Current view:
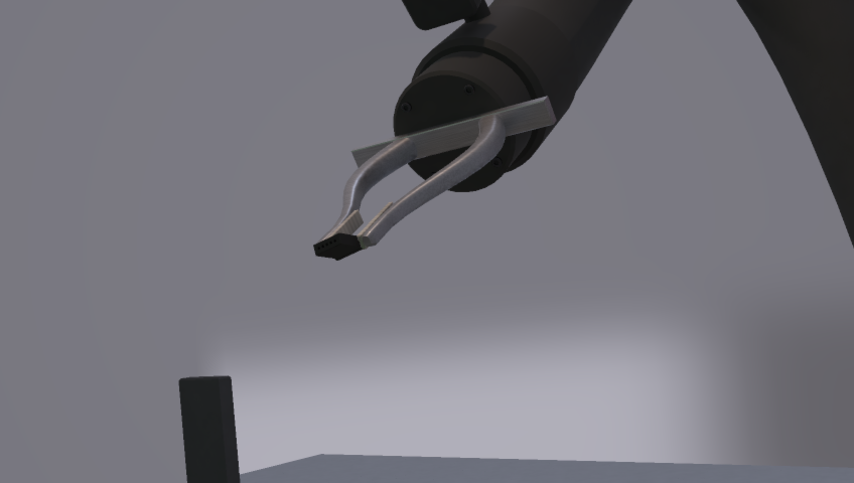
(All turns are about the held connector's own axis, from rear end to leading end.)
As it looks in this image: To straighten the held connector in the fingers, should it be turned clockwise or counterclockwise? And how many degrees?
Clockwise, 10 degrees
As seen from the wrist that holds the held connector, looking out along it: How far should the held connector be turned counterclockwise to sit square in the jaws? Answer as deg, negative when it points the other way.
10
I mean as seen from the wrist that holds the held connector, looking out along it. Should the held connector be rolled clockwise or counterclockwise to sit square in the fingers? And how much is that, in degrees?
Counterclockwise, 10 degrees
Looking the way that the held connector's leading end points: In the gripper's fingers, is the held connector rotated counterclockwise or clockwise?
Clockwise
